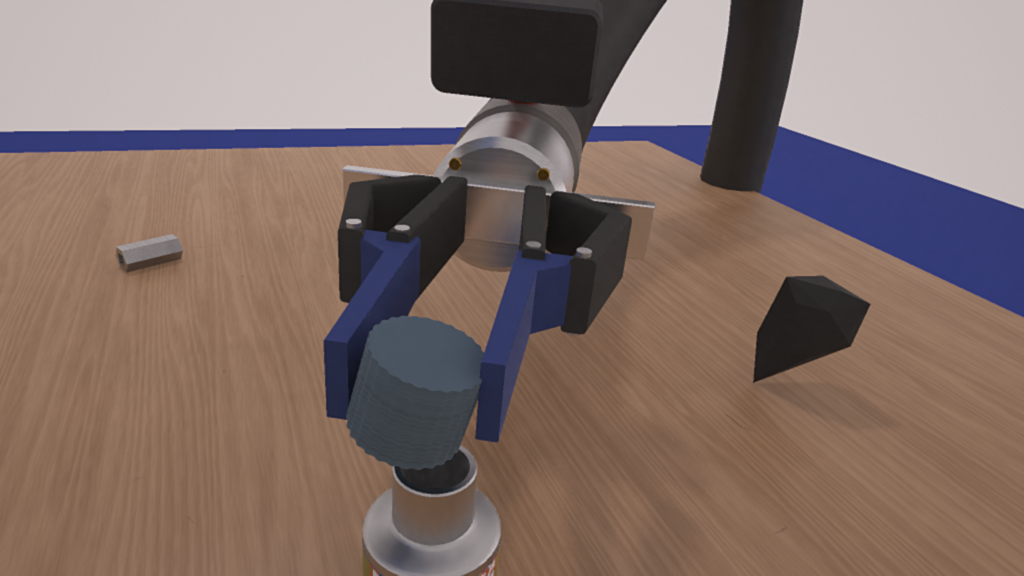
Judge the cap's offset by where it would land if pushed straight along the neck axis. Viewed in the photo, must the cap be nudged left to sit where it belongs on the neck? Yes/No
No
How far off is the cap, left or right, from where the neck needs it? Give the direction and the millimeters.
7 mm left
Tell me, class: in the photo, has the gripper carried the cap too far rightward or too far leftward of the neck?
It has carried it too far leftward.
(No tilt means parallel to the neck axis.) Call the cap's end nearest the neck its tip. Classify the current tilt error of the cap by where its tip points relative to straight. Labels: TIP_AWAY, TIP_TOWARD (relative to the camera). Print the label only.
TIP_AWAY
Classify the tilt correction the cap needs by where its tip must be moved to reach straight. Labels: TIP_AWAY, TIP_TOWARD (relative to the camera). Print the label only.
TIP_TOWARD
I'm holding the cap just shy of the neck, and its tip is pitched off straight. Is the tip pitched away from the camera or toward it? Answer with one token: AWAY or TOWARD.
AWAY
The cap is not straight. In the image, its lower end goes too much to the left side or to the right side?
left
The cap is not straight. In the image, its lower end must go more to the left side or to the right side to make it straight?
right
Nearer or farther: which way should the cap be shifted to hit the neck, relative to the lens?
Nearer
